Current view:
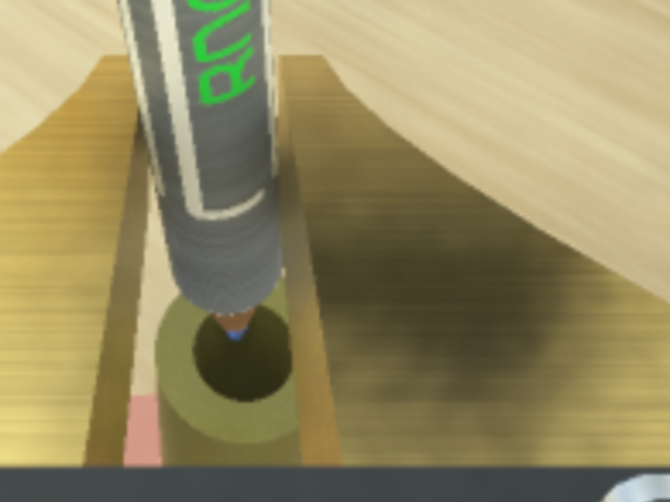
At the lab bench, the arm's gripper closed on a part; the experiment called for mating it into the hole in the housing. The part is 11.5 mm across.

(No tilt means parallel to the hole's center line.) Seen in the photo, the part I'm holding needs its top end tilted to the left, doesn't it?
No
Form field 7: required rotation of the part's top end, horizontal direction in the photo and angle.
Right, 4°
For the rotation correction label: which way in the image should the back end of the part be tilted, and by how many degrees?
Right, 4°
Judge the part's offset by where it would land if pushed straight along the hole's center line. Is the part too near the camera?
Yes
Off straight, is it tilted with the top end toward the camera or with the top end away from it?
Top toward
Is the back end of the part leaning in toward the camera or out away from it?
toward
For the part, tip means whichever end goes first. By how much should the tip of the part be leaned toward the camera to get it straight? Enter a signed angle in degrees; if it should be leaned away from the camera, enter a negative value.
5°
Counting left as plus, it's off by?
1.0 mm
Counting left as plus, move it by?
-1.0 mm
